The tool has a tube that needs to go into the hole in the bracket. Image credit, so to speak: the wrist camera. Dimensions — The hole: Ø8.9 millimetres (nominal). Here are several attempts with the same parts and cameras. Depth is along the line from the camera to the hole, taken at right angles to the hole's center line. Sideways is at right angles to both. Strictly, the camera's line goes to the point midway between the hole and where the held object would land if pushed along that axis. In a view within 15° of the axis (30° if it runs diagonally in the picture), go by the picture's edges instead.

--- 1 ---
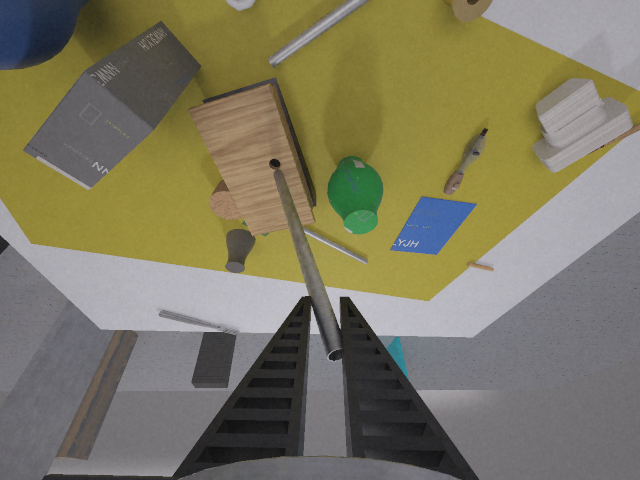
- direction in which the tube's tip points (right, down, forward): [-0.25, -0.58, 0.77]

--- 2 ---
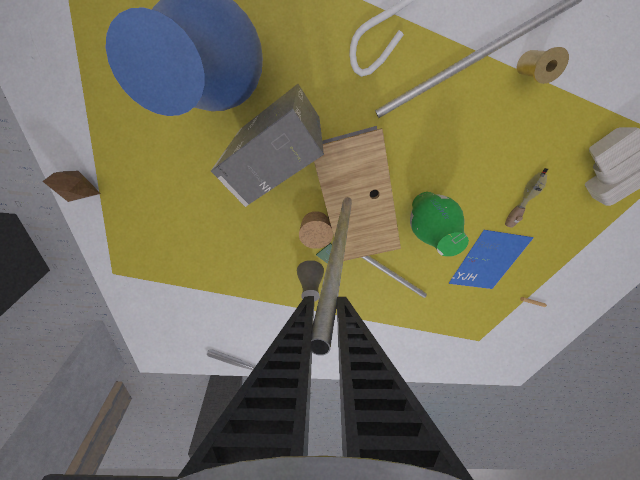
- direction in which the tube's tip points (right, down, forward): [0.15, -0.43, 0.89]

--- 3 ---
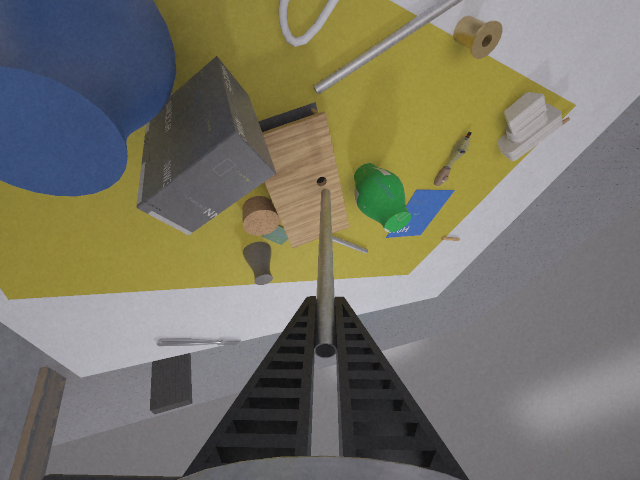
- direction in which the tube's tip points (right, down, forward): [0.02, -0.49, 0.87]

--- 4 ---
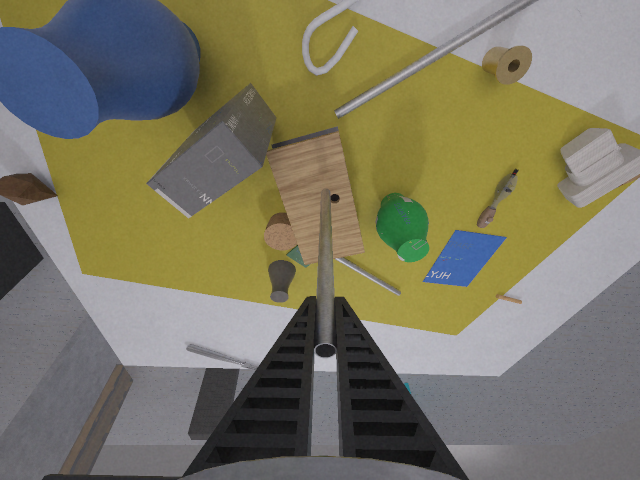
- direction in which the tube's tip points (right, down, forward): [0.02, -0.49, 0.87]

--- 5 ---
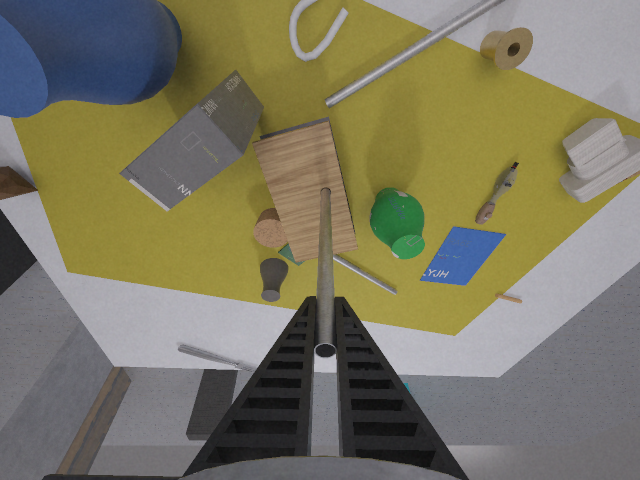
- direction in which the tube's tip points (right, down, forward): [0.02, -0.49, 0.87]

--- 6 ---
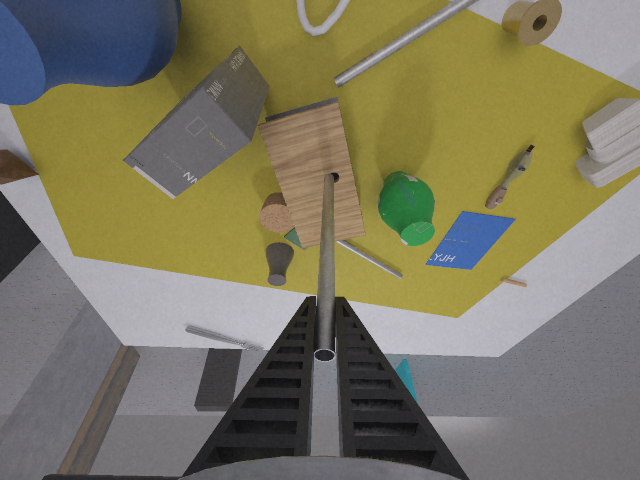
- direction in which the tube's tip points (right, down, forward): [0.04, -0.57, 0.82]

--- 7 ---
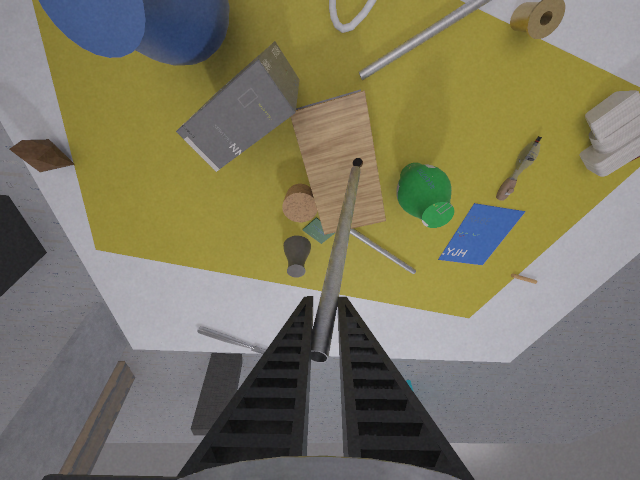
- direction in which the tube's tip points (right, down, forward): [0.18, -0.60, 0.78]

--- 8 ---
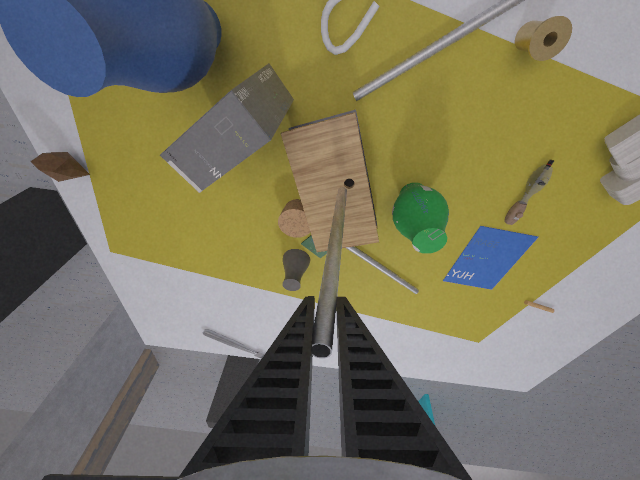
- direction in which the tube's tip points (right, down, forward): [0.12, -0.49, 0.86]
